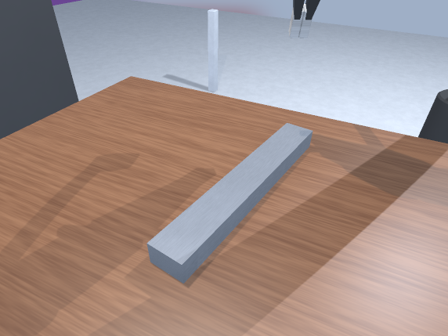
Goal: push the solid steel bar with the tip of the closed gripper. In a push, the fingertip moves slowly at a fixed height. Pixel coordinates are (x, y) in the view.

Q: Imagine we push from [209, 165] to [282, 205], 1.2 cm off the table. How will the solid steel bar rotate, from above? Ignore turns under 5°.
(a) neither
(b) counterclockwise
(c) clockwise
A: b
